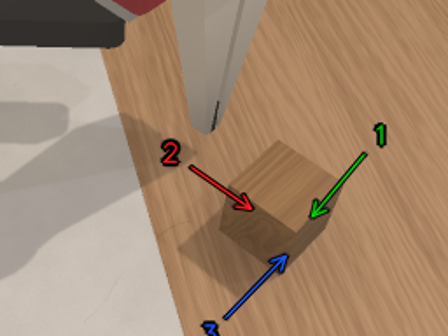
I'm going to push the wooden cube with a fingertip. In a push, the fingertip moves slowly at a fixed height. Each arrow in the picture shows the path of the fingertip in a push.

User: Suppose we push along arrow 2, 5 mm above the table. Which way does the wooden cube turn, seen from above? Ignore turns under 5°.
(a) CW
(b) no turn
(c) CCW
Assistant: b
